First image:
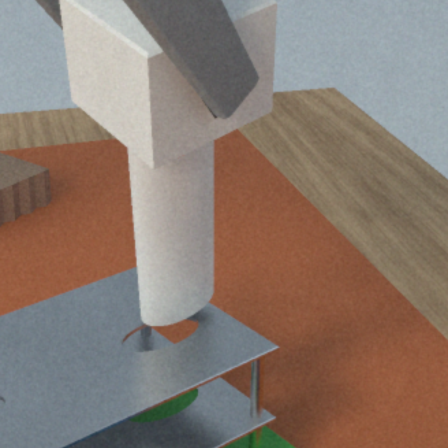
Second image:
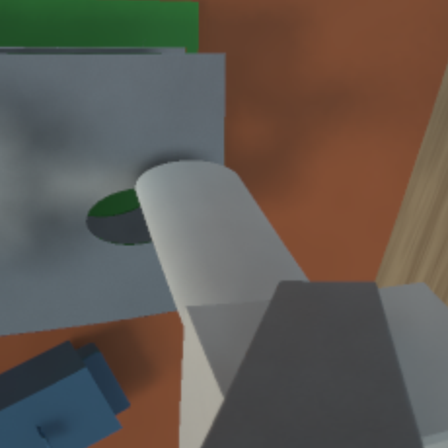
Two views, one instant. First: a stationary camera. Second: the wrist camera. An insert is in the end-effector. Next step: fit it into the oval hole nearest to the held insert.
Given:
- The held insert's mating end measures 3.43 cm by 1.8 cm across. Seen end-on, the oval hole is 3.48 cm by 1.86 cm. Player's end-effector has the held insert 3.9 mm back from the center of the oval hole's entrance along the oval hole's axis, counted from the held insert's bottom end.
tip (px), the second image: [189, 186]
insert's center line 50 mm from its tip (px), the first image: [174, 209]
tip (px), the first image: [177, 302]
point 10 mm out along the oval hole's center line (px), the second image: [150, 225]
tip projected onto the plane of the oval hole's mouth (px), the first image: [177, 310]
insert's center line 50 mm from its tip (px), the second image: [232, 272]
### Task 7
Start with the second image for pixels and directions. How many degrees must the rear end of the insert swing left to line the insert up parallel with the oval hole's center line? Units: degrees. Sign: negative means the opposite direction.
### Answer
-11
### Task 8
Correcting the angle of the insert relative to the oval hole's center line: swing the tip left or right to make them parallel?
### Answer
left
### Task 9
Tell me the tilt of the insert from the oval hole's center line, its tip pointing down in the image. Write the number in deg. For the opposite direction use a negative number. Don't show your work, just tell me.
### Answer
-12
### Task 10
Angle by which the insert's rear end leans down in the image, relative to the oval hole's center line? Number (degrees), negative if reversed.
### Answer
12
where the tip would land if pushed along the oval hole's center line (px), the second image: [184, 183]
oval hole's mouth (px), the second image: [139, 216]
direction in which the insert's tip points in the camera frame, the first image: [0.06, 0.75, 0.66]
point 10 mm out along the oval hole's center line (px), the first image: [160, 311]
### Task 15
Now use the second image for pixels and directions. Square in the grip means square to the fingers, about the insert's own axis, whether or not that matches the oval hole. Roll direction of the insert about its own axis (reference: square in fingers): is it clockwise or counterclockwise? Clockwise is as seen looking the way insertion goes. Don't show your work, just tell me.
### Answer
clockwise
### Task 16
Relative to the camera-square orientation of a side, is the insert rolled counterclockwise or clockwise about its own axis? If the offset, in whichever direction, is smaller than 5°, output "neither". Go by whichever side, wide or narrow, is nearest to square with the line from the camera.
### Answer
clockwise
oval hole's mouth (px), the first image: [160, 333]
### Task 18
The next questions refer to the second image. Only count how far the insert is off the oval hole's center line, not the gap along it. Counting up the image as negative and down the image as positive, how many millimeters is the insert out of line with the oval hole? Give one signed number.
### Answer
-8.8 mm
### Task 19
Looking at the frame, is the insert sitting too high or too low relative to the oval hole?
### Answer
Too high
